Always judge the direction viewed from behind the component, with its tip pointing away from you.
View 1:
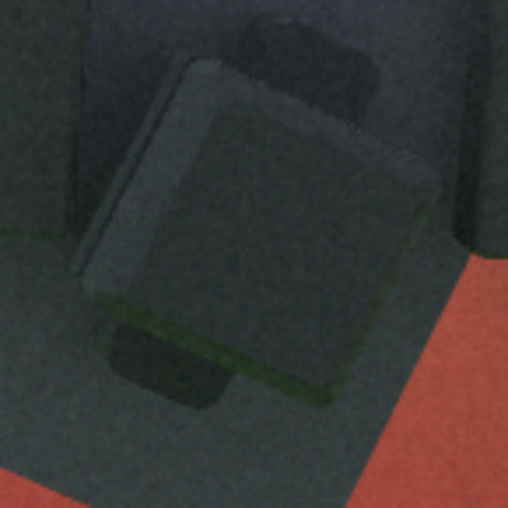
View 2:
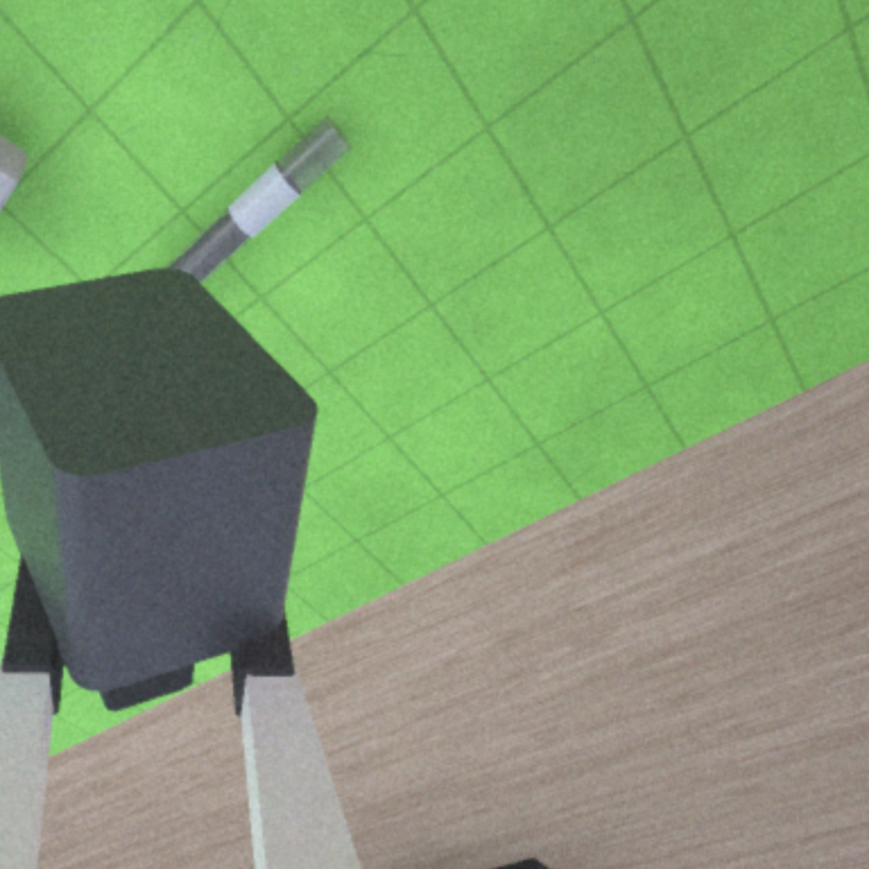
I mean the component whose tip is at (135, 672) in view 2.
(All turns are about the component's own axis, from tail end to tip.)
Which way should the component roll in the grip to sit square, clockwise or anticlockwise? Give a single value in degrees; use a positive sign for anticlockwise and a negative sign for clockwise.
-22

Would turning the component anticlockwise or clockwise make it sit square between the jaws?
Clockwise
